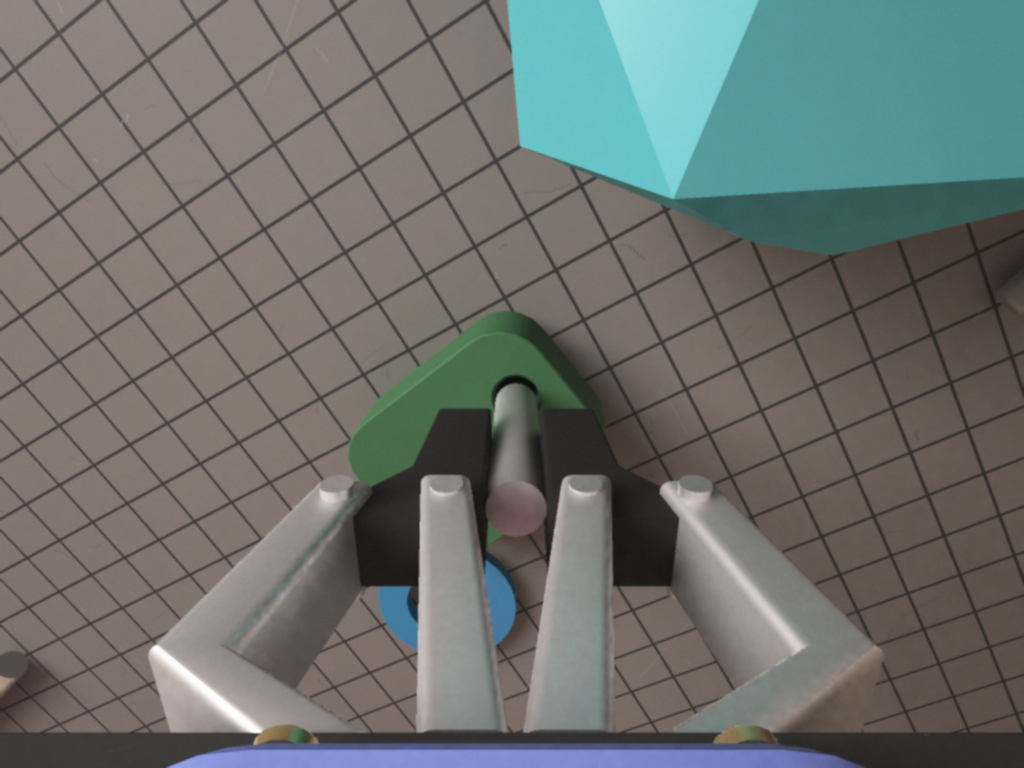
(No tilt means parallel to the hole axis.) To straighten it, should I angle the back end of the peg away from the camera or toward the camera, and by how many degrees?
Away from the camera, 6 degrees
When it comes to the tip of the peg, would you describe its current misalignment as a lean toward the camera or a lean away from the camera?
Away
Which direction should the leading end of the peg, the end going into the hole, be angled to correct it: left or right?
right
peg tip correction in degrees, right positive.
3
